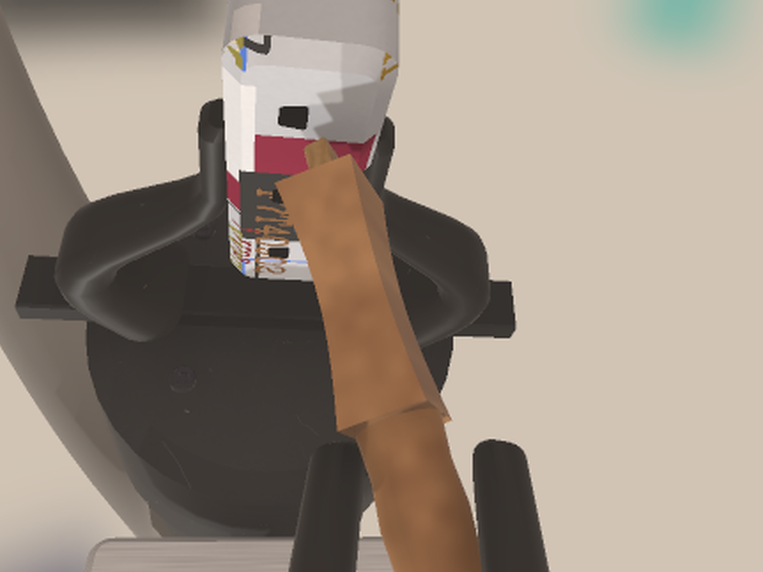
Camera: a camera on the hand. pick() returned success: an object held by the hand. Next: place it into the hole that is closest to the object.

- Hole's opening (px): (293, 117)
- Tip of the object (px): (319, 150)
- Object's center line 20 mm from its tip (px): (365, 308)
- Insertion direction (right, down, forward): [-0.01, -0.90, 0.44]
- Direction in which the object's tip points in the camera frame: [-0.30, -0.83, 0.46]
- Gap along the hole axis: 2 mm
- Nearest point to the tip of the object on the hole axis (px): (292, 130)
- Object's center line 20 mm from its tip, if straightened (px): (310, 319)
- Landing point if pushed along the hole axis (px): (320, 138)
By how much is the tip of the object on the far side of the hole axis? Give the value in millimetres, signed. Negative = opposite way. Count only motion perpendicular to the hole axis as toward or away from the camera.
5
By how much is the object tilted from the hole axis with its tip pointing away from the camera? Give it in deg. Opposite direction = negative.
6
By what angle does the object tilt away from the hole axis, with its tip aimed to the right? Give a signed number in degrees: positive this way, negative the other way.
-16
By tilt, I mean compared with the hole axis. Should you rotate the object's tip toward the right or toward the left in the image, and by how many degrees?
Toward the right, 16°
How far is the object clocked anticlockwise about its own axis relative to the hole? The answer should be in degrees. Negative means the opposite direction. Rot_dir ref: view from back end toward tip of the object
23
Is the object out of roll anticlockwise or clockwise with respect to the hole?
Anticlockwise
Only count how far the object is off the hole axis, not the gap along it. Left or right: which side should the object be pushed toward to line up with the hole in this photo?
left
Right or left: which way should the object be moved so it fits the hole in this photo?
left
